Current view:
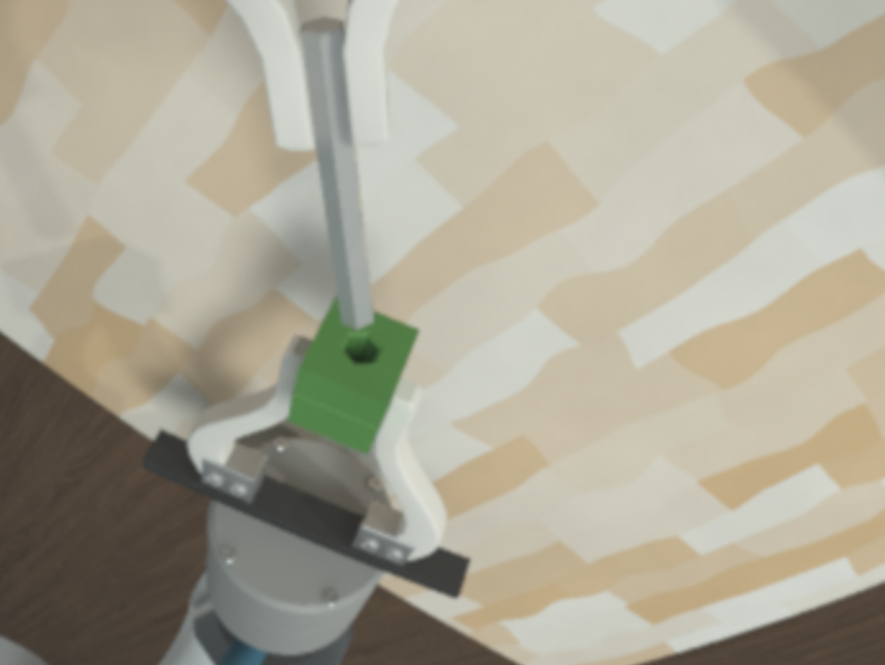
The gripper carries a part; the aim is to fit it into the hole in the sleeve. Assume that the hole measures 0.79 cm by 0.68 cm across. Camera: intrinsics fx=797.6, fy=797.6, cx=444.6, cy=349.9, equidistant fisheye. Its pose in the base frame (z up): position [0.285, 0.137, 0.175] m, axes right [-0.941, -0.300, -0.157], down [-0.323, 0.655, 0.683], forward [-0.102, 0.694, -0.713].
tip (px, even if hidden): [357, 317]
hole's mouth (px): [361, 347]
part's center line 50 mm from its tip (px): [331, 107]
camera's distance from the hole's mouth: 16.9 cm
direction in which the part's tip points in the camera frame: [0.01, 0.65, 0.76]
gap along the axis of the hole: 9 mm
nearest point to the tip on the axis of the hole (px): [370, 323]
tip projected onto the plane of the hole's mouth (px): [349, 342]
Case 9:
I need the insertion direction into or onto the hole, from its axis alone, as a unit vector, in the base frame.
[0.00, 0.99, -0.14]
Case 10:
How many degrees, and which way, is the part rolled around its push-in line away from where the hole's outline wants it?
18° counterclockwise.
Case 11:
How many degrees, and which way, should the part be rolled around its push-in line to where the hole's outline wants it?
18° clockwise.
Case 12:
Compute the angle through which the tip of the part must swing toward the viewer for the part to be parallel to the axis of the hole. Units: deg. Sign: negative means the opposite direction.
-2
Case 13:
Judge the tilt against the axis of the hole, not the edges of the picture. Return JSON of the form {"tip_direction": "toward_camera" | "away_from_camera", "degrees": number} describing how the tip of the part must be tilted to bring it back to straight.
{"tip_direction": "away_from_camera", "degrees": 2}
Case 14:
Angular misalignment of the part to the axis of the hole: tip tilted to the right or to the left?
right
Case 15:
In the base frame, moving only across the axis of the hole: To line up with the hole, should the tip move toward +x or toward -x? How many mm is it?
-x, 3 mm
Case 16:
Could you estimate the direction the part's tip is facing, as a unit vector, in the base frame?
[-0.30, 0.95, -0.10]
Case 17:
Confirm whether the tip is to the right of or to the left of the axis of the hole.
left
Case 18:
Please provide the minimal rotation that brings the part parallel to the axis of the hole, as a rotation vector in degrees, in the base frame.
[-2, -2, -17]
